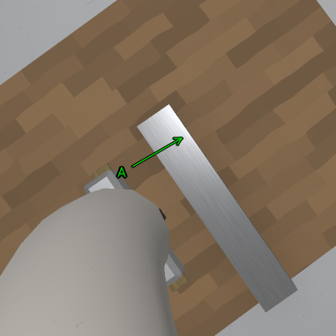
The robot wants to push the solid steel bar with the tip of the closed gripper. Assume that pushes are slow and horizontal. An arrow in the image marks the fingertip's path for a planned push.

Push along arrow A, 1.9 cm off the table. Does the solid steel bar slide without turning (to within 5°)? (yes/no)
no
